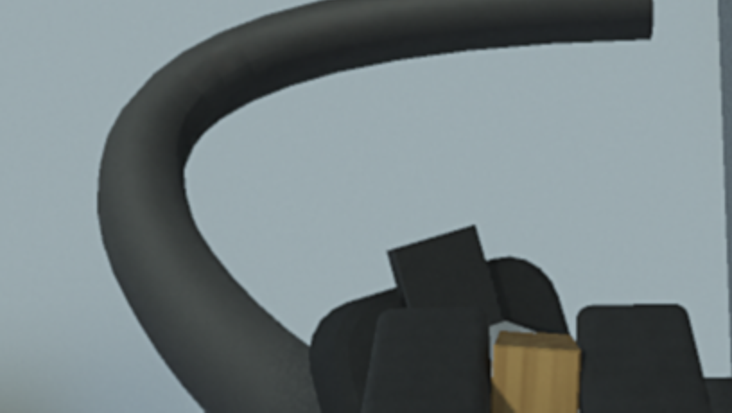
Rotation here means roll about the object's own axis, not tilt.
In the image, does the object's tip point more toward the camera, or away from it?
away
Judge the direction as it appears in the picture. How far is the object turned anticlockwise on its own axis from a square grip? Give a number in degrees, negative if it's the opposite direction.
-5
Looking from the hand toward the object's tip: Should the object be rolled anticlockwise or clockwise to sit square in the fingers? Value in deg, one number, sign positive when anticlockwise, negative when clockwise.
5
